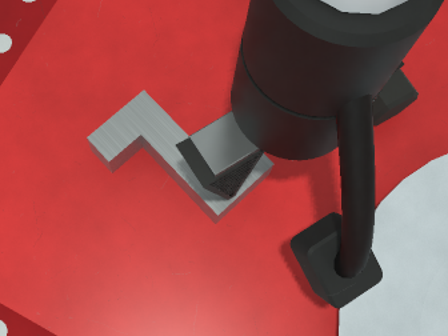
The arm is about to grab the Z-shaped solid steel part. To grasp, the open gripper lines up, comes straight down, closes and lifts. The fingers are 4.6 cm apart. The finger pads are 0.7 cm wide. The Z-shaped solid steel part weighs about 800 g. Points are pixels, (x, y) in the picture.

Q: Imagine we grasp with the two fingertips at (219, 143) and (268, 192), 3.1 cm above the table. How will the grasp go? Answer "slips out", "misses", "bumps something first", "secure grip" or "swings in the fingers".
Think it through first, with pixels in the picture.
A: Way in: clear.
Between the pads: nothing. They close 0.3 cm short of it.
Answer: misses
